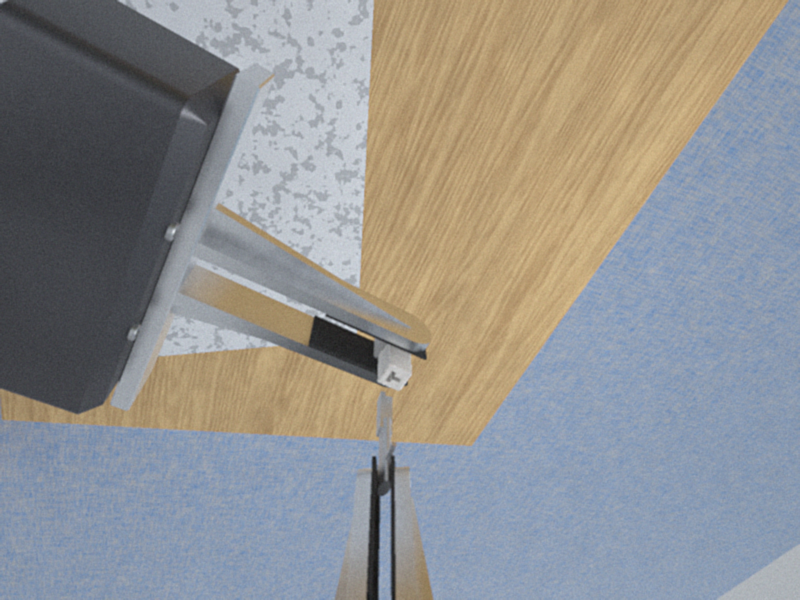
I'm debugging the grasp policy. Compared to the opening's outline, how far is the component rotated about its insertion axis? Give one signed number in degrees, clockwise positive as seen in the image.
-12°

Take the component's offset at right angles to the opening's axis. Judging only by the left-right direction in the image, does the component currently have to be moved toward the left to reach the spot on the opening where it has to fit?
No

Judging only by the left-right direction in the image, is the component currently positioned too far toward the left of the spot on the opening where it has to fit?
Yes

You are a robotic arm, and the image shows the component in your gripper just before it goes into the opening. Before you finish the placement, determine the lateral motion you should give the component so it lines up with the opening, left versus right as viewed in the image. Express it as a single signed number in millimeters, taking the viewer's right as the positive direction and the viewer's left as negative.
+2.7 mm

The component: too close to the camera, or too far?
Too far
